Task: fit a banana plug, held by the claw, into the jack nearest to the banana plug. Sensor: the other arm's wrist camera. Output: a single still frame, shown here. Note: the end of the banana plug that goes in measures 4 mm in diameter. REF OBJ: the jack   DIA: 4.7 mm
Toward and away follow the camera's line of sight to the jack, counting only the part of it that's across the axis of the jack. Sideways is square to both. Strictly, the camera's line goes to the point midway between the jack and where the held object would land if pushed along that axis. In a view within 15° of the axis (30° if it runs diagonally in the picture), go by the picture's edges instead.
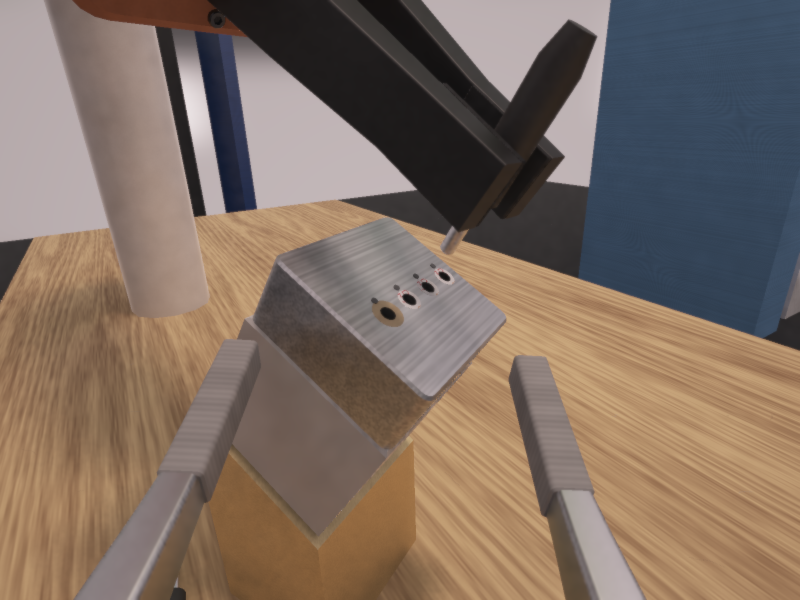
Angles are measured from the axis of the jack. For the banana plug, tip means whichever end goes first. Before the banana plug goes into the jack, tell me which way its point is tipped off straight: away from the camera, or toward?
Away
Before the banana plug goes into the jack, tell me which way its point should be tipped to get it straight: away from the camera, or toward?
Toward
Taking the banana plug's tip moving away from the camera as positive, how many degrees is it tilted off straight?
4°
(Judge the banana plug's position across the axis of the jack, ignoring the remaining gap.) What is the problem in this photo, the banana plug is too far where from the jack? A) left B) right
B
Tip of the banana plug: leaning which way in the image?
Right
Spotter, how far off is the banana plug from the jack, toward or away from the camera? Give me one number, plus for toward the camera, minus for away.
+2 mm
